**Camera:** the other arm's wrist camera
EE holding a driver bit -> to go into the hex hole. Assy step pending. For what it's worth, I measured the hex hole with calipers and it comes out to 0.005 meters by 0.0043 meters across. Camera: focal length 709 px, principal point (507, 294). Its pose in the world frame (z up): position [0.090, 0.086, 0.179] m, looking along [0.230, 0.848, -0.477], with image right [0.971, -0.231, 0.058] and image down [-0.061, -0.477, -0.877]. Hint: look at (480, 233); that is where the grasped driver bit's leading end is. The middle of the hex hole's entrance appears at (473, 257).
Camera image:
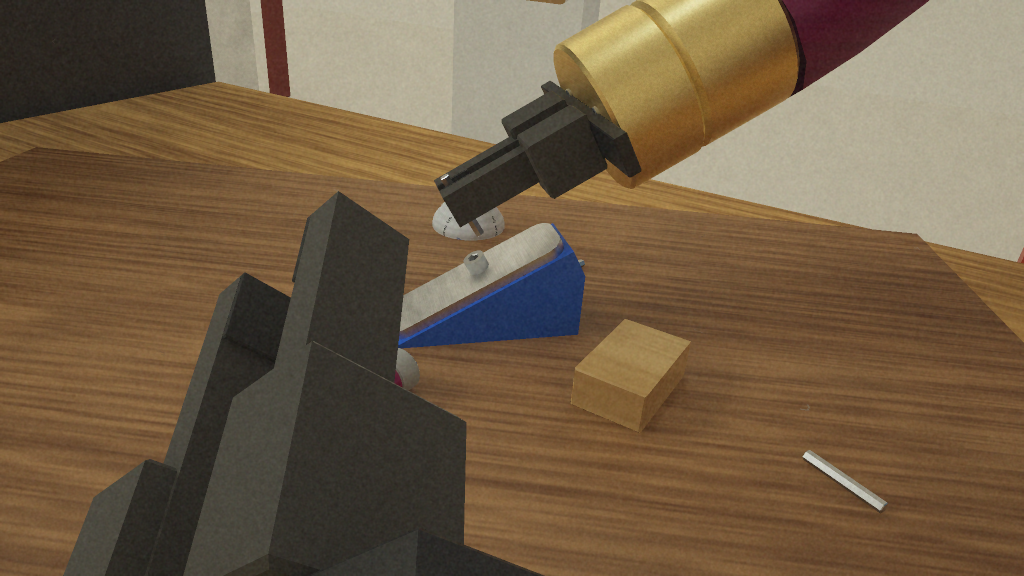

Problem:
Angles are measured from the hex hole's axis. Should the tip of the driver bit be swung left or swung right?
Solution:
It should be swung left.
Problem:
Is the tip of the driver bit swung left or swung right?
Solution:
It's swung right.
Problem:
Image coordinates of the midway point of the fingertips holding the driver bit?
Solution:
(446, 203)
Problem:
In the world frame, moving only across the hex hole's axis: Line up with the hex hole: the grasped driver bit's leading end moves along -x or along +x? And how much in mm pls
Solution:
-x, 7.2 mm
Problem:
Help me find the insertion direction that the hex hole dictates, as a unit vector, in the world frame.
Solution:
[0.48, 0.00, -0.88]
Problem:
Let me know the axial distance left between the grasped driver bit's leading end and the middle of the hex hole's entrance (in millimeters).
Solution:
8.8 mm
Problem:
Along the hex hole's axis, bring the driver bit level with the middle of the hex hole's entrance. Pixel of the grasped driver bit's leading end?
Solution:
(488, 248)
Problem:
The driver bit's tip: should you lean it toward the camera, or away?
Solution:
away
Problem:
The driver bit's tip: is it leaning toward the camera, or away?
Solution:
toward
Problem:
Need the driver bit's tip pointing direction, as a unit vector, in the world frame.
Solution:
[0.52, -0.07, -0.85]
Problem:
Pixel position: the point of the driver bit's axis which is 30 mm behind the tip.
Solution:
(446, 180)
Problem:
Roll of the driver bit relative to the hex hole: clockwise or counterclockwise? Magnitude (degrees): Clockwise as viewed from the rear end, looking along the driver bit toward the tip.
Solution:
Can't tell exactly from this view: probably between 15° clockwise and 32° counterclockwise. A closer look or another angle would help.
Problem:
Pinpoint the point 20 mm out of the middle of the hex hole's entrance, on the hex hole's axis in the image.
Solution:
(453, 223)
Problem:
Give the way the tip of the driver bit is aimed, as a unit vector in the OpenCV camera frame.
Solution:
[0.48, 0.74, 0.47]
